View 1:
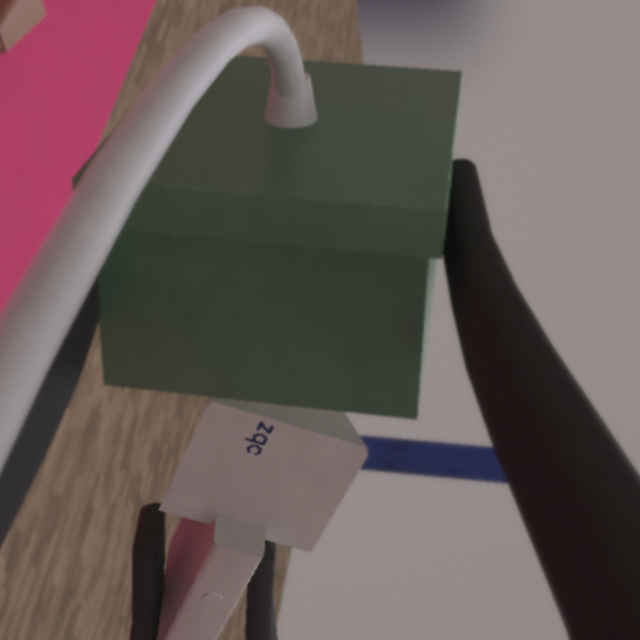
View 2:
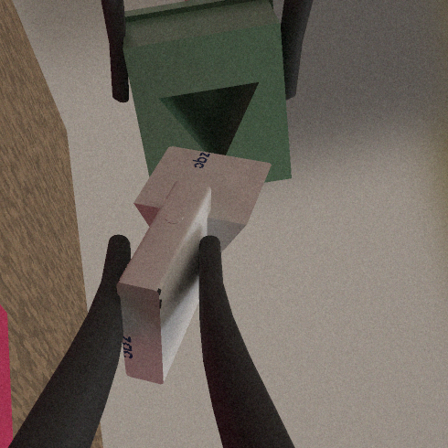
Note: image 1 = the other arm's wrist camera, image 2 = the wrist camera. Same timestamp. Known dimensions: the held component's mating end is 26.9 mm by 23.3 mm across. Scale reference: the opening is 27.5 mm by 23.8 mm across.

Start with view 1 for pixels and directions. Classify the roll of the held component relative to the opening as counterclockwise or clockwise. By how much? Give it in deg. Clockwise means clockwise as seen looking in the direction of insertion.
Clockwise, 9°
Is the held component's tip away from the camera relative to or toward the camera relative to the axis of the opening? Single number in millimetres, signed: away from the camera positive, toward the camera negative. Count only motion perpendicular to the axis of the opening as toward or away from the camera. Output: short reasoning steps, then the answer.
View 1: tip at [292, 392], opening at [288, 311]
View 2: tip at [219, 178], opening at [212, 117]
Let g be the gap along the axis, d the offset away from view 1's camera, and s the offset to the right in view 1
s ≈ 0.8 mm
In view 1 it looks 12.9 mm out along the axis: 0.85 g - 0.52 d = 12.9
In view 2 it looks 15.6 mm out along the axis: 0.39 g + 0.9 d + 0.19 s = 15.6
Solving: g = 20.3 mm, d = 8.4 mm
Answer: 8.4
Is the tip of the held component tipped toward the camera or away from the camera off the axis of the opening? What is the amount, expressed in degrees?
Toward, 8°
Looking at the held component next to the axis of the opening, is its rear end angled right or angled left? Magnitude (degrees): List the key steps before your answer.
Tip at [292, 392]
50 mm back along its center line: [195, 579]
If it were straight, that would be at [289, 622]
The difference has a component of 95.2 px left
At about 5.52 px/mm, that's 95.2 / 5.52 = 17.2 mm
Its rear end leans asin(17.2 / 50) = 20° that way, so its tip points right
Answer: Left, 20°
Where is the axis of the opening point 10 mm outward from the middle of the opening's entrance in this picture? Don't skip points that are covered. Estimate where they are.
[288, 368]
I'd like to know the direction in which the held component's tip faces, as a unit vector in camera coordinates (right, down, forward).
[0.36, -0.78, -0.51]
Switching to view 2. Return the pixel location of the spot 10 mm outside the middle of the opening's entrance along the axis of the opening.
[215, 132]
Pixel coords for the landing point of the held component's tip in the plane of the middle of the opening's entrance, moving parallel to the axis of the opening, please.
[214, 145]
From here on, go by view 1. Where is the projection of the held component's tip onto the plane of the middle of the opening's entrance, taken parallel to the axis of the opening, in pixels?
[294, 282]
